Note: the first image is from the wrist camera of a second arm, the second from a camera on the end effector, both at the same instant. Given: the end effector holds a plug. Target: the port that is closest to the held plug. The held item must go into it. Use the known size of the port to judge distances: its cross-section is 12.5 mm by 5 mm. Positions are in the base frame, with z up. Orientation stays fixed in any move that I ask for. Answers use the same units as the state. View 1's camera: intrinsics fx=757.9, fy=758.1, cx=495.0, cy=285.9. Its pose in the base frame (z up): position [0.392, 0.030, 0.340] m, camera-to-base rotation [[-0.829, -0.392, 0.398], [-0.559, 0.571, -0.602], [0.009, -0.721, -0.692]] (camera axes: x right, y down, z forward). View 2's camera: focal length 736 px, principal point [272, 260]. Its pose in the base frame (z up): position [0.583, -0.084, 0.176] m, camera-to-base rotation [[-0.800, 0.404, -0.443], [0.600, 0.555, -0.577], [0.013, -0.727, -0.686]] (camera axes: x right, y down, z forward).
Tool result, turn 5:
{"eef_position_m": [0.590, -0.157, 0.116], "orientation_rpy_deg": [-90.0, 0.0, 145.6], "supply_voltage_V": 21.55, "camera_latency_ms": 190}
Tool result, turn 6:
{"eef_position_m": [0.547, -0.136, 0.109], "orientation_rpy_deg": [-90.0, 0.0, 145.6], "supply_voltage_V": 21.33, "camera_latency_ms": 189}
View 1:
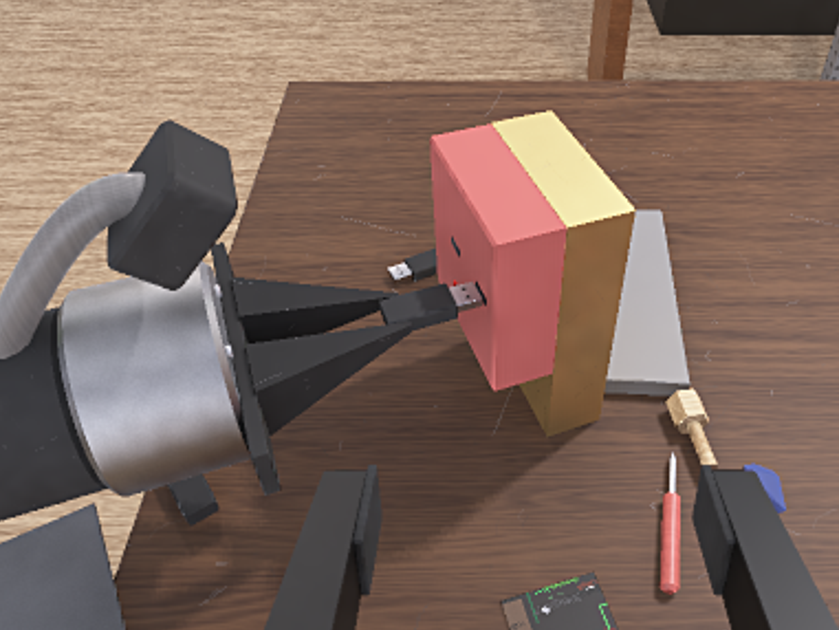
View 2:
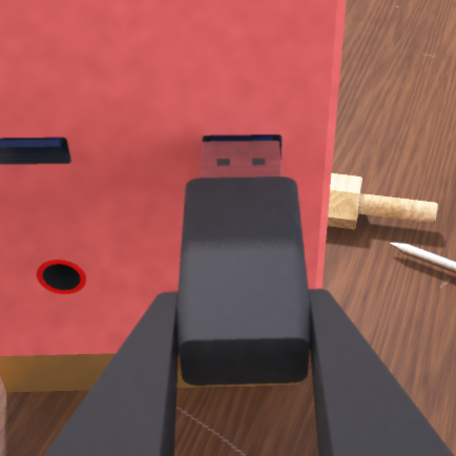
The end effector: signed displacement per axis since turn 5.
[-0.043, 0.021, -0.007]
